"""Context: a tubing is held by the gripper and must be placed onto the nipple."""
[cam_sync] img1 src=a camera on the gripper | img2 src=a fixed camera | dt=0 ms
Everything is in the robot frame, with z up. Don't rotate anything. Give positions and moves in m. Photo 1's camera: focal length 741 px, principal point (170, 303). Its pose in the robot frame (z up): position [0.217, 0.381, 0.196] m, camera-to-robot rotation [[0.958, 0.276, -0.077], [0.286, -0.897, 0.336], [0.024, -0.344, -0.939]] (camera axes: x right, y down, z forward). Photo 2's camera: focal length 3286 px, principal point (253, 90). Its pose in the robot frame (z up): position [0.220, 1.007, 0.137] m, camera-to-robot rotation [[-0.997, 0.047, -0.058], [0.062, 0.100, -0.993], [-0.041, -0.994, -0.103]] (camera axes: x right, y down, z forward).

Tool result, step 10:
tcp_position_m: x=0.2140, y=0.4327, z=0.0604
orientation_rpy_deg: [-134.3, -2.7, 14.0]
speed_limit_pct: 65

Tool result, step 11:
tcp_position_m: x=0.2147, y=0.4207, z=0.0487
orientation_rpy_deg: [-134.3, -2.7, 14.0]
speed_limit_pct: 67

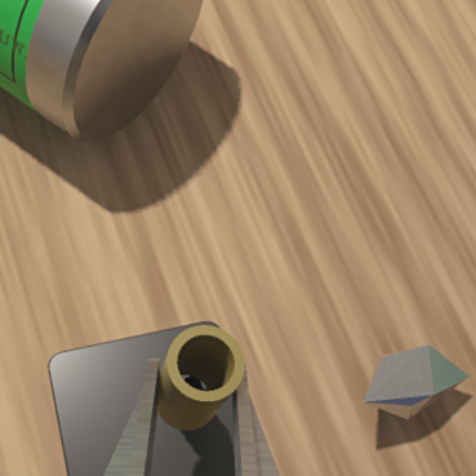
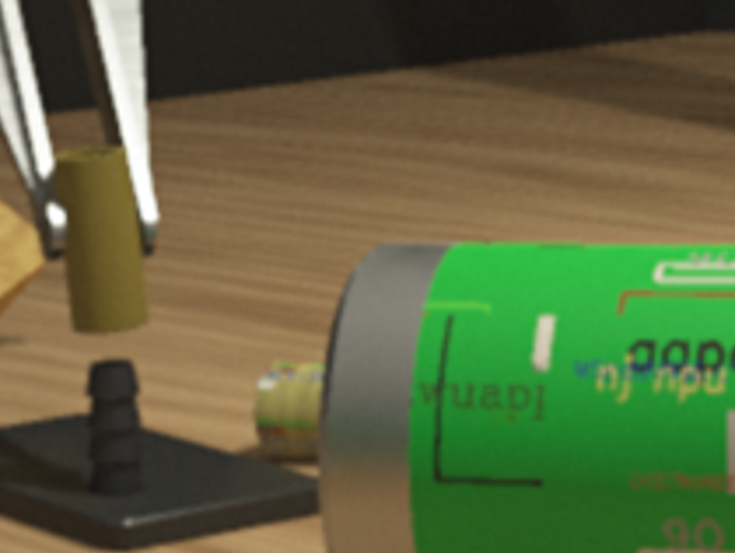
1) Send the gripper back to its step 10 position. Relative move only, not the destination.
x=-0.0007, y=0.0120, z=0.0117

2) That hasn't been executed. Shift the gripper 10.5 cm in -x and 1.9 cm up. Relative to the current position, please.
x=-0.1050, y=0.0000, z=0.0190

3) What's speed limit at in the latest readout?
67%

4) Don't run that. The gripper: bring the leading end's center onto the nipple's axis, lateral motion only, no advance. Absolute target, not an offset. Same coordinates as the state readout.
x=0.2150, y=0.4251, z=0.0487
